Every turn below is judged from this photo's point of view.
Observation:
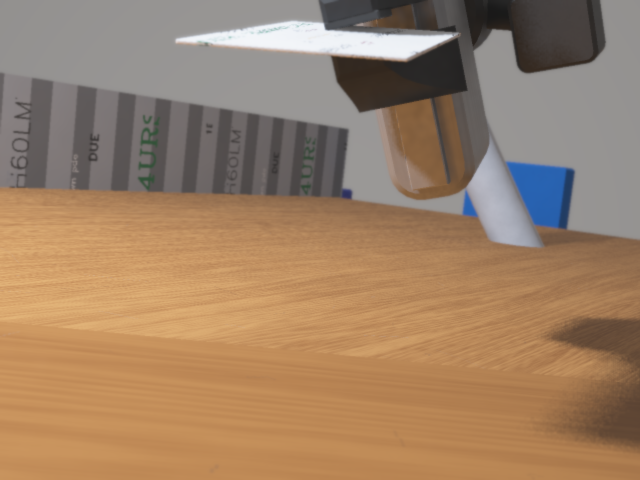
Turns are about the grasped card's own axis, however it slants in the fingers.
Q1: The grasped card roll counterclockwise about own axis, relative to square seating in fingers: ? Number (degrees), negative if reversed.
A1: -16
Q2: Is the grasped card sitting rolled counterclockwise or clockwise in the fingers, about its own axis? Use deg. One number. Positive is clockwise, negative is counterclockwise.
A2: 16
